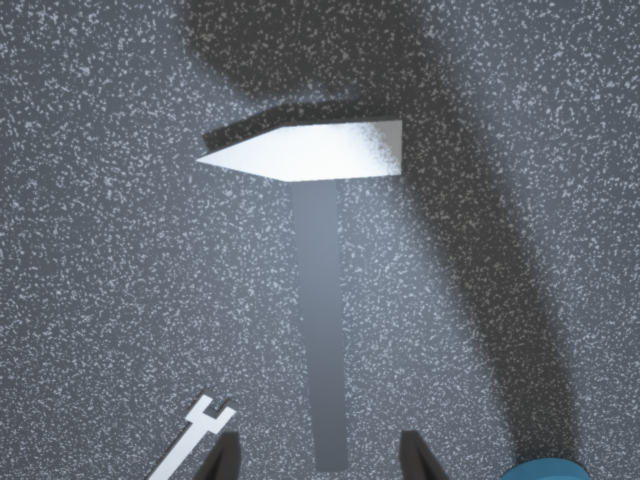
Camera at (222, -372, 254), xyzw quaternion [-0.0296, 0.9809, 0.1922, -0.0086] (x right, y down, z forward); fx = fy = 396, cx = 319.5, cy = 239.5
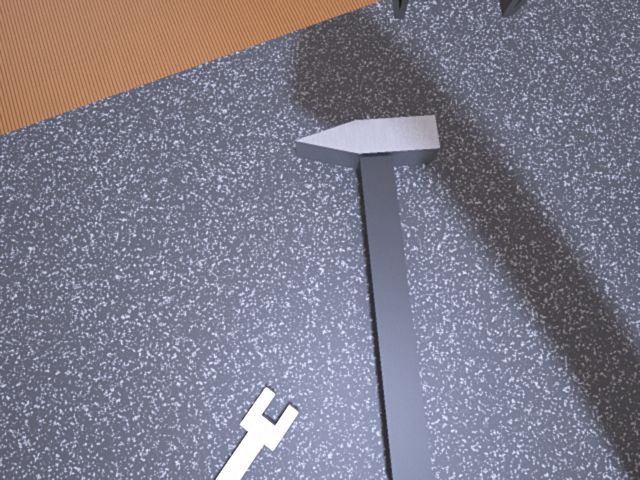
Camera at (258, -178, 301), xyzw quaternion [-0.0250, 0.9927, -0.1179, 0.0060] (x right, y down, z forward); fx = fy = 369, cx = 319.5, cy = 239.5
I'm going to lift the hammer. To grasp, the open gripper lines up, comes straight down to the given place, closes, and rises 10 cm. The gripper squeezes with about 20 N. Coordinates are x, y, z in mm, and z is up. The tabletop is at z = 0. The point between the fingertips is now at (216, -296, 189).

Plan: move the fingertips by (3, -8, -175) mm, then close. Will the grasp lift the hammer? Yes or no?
Yes

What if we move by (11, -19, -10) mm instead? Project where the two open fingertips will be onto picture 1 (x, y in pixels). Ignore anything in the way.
(200, 347) and (356, 346)

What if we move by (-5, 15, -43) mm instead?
(278, 368) and (383, 368)

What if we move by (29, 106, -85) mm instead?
(216, 451) and (285, 451)

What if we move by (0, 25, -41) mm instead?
(262, 396) and (367, 395)

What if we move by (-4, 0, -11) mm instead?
(265, 407) and (407, 406)
